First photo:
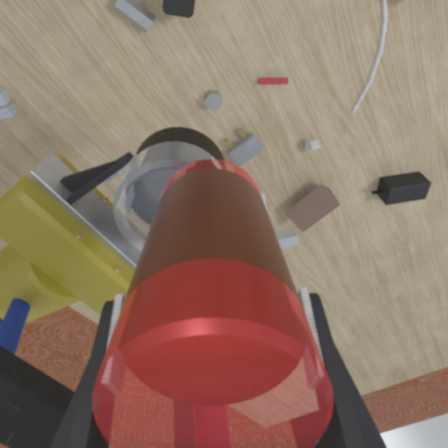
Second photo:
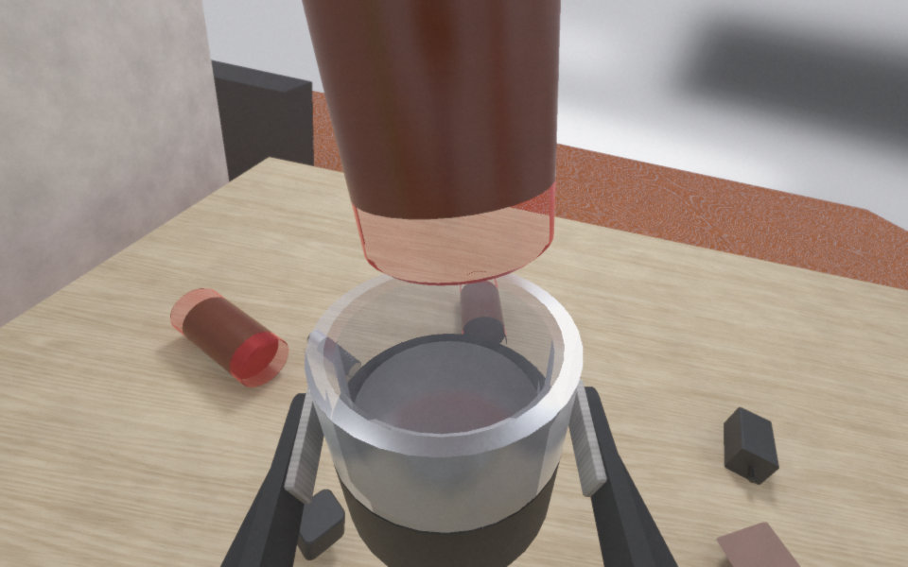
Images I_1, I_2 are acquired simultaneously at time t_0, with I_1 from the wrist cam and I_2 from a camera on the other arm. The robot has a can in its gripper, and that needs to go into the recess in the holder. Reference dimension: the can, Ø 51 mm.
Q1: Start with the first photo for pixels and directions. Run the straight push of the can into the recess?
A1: Not yet. Tilt the can's tail end 6° further from the camera, pivoting on its leading end. Shift the can 20 mm to the left and 14 mm further from the camera. Then push it straight in.

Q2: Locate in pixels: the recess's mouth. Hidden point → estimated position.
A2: (171, 214)

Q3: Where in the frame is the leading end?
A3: (211, 206)

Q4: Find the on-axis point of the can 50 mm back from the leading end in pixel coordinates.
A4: (211, 260)

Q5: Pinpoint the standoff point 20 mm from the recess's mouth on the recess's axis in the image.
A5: (168, 234)

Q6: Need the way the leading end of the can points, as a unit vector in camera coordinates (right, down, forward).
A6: [0.00, -0.39, 0.92]

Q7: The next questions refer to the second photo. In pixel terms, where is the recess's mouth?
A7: (444, 333)

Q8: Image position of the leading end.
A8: (458, 240)

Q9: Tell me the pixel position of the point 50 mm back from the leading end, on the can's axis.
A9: (435, 24)

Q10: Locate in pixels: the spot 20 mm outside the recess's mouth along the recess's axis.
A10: (441, 262)

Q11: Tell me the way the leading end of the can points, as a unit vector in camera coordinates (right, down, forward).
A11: [0.10, 0.85, 0.51]

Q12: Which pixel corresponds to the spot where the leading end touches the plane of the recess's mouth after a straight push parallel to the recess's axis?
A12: (458, 276)

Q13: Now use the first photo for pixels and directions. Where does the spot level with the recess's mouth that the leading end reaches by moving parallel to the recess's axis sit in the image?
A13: (211, 195)
